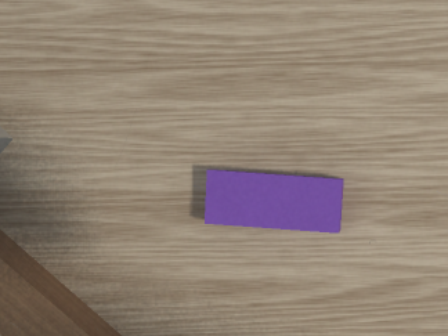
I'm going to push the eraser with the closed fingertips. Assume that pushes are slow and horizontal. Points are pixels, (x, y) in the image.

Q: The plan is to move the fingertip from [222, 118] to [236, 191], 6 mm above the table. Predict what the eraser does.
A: It slides, and turns counterclockwise by about 25° (seen from above).
